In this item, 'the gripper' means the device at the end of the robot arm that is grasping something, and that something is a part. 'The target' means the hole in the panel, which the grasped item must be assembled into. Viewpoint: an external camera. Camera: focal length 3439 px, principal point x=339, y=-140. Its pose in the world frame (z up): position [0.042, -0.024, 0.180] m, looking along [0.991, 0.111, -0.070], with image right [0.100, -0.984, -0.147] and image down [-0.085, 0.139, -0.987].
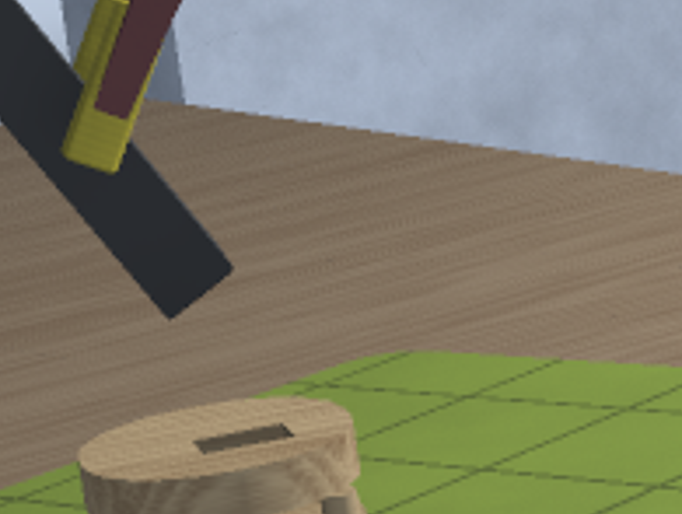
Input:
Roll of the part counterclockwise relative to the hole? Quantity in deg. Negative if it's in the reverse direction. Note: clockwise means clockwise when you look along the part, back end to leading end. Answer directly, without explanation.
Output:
0.0

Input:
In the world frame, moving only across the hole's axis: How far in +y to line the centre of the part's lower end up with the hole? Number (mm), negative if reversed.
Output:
-9.6

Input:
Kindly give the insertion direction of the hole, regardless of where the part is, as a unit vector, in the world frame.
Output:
[0.00, 0.00, -1.00]

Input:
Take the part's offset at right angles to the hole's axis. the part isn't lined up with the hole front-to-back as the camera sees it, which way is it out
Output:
back, away from the camera

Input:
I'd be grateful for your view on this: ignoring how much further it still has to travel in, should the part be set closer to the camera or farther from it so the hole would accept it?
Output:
closer

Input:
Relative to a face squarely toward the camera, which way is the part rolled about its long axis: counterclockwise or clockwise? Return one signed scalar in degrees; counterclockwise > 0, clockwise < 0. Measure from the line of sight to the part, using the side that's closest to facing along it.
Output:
-3.6

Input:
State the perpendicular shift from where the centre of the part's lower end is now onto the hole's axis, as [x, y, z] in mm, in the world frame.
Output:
[-37.4, -9.6, 0.0]

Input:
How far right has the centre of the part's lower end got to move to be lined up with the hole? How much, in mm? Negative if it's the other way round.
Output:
3.2

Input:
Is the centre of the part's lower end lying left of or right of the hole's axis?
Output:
left

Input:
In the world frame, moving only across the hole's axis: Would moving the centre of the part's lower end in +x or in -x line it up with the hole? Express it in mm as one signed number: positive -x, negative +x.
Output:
37.4

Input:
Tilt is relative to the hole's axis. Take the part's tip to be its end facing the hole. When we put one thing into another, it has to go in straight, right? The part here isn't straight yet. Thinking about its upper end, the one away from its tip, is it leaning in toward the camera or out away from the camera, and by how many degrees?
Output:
In toward the camera, 23.0 degrees.

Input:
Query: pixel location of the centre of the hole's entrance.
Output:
x=243, y=438

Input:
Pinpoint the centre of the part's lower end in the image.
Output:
x=196, y=286

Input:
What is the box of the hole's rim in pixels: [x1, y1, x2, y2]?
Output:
[192, 423, 295, 454]

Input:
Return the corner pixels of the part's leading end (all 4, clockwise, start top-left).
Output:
x=162, y=299, x=219, y=254, x=231, y=273, x=174, y=318

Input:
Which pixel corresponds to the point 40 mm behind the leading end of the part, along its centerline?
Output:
x=38, y=96

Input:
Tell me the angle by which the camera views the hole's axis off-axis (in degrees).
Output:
76.8°

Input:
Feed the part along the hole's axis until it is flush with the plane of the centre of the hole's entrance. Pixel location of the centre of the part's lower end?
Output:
x=211, y=382

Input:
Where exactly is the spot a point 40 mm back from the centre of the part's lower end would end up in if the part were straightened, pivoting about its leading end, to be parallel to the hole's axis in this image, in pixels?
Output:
x=155, y=17
